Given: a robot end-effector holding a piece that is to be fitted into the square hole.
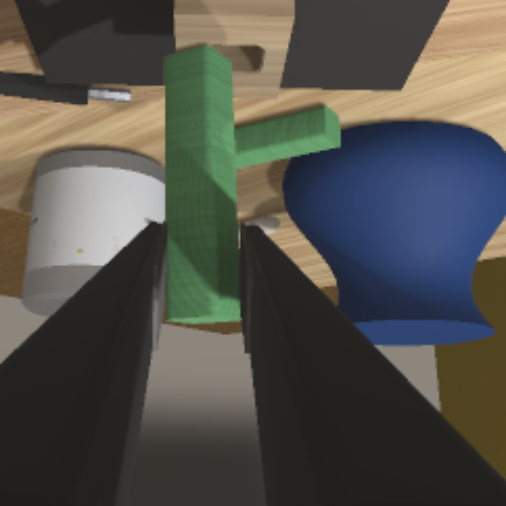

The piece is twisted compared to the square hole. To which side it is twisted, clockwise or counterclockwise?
Counterclockwise

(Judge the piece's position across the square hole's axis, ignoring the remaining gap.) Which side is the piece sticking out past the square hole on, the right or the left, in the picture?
left

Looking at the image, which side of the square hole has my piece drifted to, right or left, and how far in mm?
Left, 8.1 mm

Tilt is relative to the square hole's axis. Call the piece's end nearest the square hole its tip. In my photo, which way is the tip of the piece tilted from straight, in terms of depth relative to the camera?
Toward the camera

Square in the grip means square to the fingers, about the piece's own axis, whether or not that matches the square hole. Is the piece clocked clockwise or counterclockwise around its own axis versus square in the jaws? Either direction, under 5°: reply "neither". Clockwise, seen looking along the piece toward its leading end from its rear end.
Counterclockwise

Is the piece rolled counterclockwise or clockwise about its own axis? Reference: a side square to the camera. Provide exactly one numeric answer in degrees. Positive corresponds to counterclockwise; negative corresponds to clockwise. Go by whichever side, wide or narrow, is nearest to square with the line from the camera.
28

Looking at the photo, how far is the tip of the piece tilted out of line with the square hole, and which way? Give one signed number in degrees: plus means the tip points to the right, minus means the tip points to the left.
-3°

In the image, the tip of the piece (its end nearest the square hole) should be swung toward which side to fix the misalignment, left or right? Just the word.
right

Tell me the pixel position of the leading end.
(198, 60)

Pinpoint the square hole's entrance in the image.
(232, 60)

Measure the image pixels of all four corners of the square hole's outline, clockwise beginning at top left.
(204, 45), (263, 46), (259, 73), (204, 72)

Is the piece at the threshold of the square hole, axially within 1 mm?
Yes

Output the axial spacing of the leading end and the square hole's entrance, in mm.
0.7

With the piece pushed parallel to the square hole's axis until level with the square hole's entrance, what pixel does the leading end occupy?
(198, 58)
